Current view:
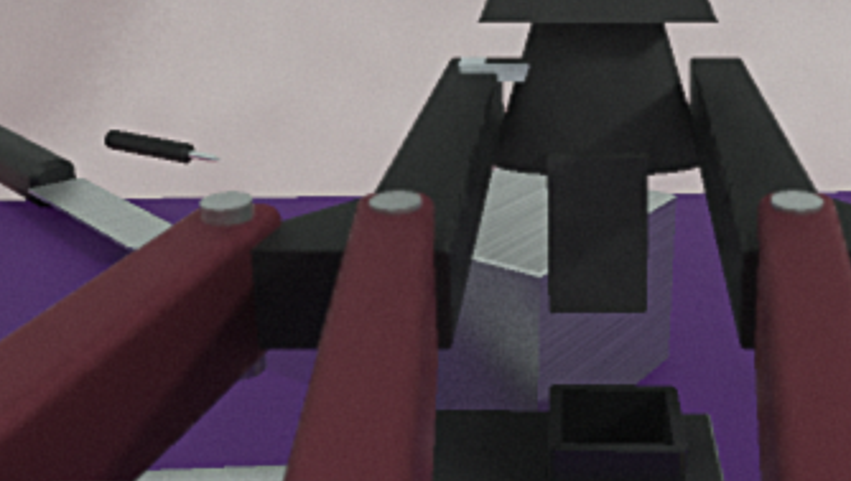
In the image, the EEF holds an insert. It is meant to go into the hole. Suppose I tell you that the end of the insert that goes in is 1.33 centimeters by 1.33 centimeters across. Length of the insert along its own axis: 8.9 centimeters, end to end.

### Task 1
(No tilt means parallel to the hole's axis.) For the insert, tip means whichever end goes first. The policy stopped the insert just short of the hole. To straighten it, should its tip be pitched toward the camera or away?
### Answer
Its tip should be pitched toward the camera.
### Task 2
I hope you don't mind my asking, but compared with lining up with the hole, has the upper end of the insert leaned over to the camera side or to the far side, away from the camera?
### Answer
Camera side
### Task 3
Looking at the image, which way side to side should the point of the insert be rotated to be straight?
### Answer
Left
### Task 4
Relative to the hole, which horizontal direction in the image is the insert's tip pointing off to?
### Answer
Right
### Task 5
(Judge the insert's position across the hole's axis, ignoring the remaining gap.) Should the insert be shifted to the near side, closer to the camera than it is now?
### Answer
Yes
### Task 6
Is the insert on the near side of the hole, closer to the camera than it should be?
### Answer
No
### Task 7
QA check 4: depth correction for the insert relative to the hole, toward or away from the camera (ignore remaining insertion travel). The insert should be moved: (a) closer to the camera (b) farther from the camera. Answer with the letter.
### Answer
a
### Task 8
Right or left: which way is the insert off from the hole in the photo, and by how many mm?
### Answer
Left, 3.1 mm
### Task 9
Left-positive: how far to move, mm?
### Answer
-3.1 mm
